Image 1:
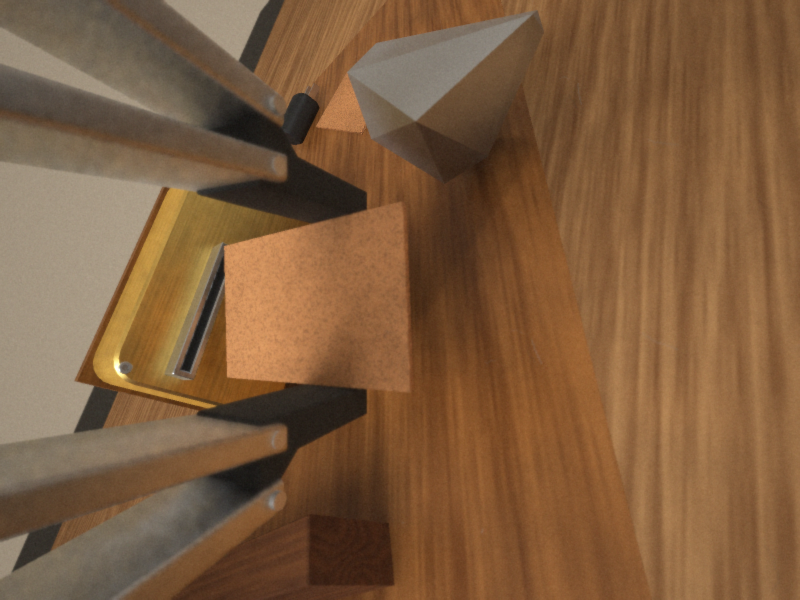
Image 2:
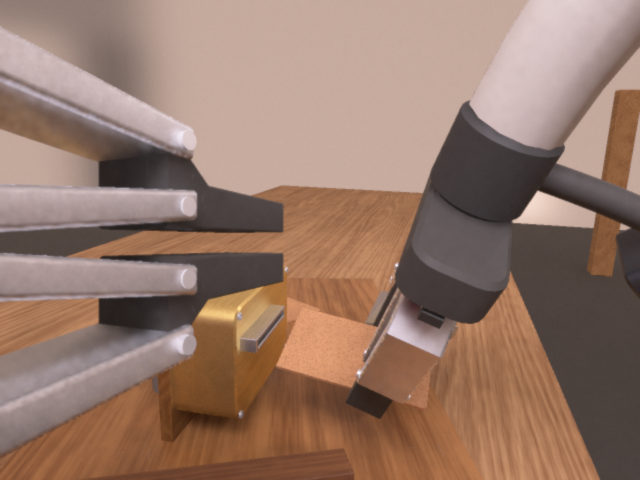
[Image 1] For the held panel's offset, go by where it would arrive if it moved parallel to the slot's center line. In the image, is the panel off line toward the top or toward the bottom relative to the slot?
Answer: Toward the bottom
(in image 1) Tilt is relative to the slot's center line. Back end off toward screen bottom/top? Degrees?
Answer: Toward screen bottom, 6.0°
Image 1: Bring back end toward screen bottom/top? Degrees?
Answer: Toward screen top, 6.0°
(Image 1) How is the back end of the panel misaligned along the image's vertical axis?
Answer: Tilted down
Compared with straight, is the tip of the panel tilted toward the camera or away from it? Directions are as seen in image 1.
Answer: The tip is tilted 6.9° toward the camera.
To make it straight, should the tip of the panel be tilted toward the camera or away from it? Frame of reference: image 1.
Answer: The tip should be tilted 6.9° away from the camera.
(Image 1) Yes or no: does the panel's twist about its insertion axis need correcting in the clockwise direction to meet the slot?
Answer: Yes
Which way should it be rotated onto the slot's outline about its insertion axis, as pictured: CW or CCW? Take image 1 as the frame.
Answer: CW
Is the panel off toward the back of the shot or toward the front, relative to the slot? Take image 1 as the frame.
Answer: Toward the back
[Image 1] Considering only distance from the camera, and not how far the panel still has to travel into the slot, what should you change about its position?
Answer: Move it closer to the camera
